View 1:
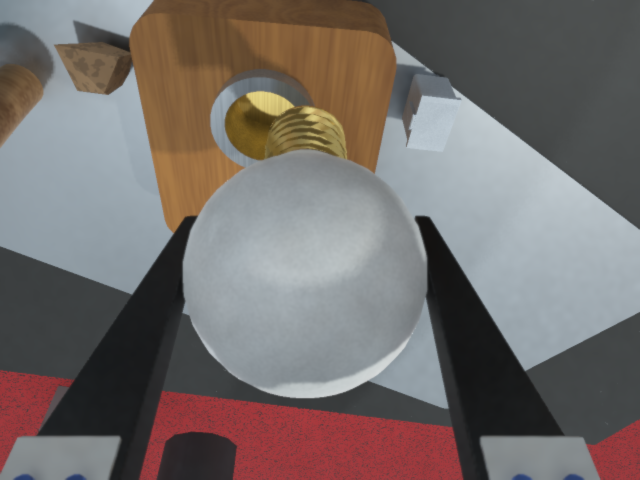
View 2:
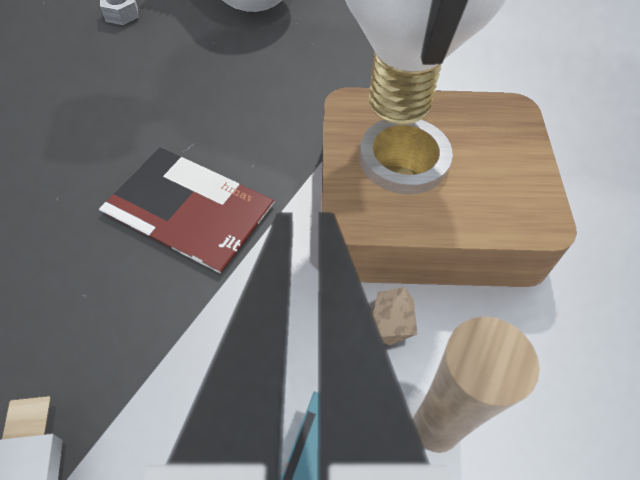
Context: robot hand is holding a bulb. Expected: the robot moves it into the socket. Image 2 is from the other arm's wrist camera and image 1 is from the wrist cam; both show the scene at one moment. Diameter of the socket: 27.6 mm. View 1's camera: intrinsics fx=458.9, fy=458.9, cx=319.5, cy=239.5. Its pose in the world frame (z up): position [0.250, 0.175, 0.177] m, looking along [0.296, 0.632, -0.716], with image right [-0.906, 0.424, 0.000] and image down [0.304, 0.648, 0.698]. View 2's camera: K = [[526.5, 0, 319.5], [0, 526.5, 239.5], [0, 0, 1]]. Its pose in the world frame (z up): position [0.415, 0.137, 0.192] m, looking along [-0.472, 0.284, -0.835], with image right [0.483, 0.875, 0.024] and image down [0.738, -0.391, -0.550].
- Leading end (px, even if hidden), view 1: [305, 139]
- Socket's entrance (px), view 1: [264, 128]
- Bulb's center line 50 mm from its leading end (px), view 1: [306, 245]
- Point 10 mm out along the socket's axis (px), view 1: [261, 144]
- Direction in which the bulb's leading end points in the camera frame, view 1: [-0.02, -0.70, 0.72]
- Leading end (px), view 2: [399, 104]
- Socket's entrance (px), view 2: [406, 149]
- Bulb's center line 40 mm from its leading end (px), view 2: [416, 13]
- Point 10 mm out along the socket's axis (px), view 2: [410, 131]
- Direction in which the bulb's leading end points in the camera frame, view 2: [-0.02, 0.57, 0.82]
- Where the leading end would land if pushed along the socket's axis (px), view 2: [395, 123]
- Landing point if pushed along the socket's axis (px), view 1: [306, 122]
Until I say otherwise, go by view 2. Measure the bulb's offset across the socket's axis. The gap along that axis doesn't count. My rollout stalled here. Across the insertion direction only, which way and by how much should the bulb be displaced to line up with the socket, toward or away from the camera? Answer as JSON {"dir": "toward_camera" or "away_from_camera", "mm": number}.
{"dir": "toward_camera", "mm": 13.6}
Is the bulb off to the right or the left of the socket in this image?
The left
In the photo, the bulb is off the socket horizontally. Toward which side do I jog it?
The right side
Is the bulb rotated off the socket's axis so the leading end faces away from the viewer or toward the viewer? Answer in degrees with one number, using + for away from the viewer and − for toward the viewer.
-1.3
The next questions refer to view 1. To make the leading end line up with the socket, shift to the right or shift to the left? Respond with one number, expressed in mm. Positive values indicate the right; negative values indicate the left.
-14.5
